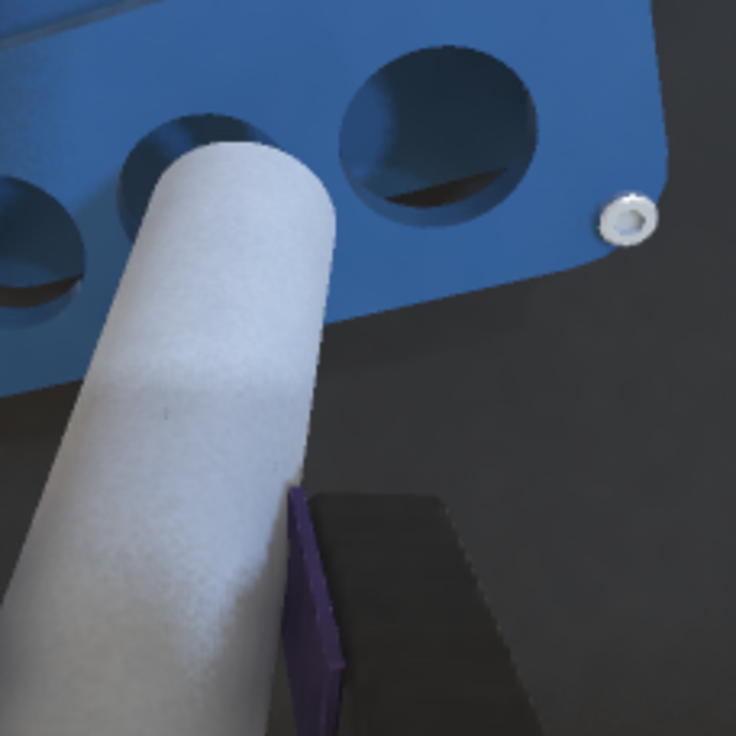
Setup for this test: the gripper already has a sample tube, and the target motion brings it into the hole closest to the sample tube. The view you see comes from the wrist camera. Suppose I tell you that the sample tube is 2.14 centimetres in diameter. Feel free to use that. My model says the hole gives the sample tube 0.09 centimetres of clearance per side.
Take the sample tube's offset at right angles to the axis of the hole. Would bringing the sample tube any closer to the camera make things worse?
Yes

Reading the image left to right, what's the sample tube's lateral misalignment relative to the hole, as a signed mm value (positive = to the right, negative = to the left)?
+4.5 mm

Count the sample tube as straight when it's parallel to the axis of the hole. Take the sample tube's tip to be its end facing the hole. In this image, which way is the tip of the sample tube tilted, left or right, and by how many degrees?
Right, 5.7 degrees

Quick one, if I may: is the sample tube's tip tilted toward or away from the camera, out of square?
Toward

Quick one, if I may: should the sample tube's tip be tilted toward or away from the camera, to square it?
Away
